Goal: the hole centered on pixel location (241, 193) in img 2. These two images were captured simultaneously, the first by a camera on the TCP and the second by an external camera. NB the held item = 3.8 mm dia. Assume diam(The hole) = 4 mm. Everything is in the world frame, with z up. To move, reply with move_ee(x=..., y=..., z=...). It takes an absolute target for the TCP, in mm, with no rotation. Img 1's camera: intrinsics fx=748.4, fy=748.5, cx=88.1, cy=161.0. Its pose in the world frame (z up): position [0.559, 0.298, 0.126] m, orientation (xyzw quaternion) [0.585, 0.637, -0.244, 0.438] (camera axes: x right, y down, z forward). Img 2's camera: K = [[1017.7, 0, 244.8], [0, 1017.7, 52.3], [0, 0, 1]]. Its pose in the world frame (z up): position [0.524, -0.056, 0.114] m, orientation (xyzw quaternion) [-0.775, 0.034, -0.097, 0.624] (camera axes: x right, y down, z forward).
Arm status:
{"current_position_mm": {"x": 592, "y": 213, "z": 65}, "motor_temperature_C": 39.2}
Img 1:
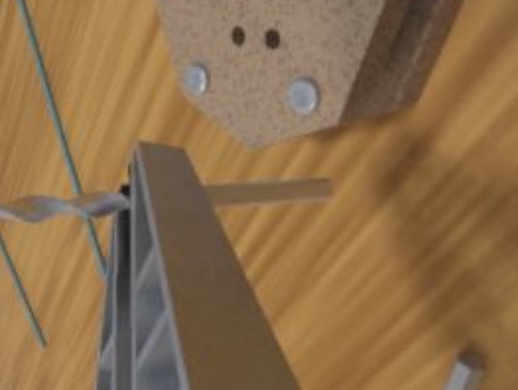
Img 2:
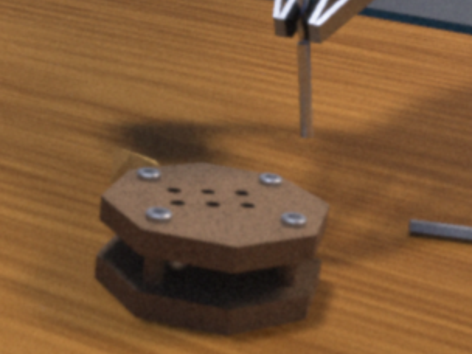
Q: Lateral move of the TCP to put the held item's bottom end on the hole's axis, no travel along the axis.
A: move_ee(x=570, y=191, z=65)

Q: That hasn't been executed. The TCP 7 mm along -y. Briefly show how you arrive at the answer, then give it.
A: Now at {"x": 592, "y": 213, "z": 65}
Move by {"x": 0, "y": -7, "z": 0}
x: 592 + 0 = 592
y: 213 - 7 = 206
z: 65 + 0 = 65
Answer: move_ee(x=592, y=206, z=65)
